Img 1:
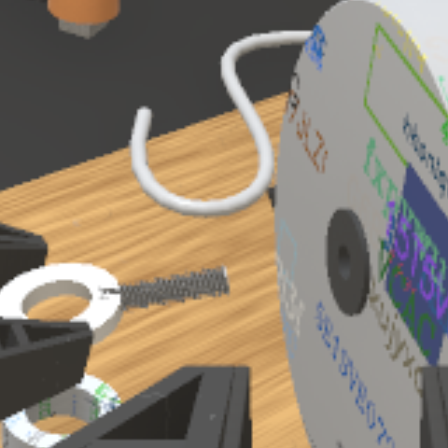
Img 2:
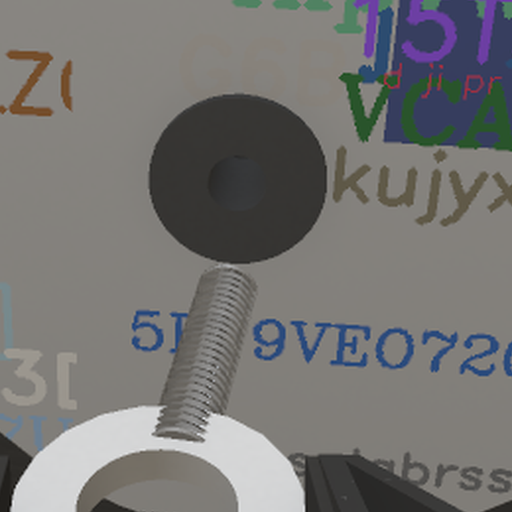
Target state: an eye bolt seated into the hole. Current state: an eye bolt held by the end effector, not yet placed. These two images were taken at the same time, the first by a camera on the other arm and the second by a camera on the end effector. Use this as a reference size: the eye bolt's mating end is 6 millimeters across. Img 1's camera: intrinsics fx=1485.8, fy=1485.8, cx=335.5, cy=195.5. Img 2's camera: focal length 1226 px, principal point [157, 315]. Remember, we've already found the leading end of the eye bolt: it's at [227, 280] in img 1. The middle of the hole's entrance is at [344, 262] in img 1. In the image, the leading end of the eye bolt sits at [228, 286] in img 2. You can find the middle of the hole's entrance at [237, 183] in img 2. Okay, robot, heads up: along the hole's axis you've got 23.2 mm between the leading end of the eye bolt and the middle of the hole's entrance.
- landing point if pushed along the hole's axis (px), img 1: [344, 269]
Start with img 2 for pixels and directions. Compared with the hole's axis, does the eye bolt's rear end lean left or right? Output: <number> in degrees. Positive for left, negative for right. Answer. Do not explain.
5.4
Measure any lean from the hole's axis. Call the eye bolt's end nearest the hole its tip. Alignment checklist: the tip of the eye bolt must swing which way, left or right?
left
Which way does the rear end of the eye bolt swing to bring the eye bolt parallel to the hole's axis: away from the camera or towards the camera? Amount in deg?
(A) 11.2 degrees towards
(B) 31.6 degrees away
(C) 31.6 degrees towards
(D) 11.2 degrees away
A
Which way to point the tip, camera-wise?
Away from the camera.
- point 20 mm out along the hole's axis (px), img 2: [225, 260]
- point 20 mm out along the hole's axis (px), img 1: [243, 271]
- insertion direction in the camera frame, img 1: [0.94, -0.07, 0.34]
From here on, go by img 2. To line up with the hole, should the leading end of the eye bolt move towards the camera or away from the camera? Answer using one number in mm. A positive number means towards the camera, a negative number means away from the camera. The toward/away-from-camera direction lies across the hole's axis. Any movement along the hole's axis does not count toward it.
1.2
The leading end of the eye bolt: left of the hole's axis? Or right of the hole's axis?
right
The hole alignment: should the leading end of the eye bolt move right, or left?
left
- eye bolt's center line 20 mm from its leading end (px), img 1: [119, 298]
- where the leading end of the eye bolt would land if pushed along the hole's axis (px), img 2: [241, 194]
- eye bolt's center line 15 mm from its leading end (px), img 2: [198, 388]
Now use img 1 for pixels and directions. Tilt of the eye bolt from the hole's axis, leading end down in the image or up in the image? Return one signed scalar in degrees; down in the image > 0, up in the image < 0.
-4.6
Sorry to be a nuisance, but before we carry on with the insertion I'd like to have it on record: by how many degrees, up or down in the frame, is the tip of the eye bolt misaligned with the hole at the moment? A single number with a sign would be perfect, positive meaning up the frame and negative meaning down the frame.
+4.6°
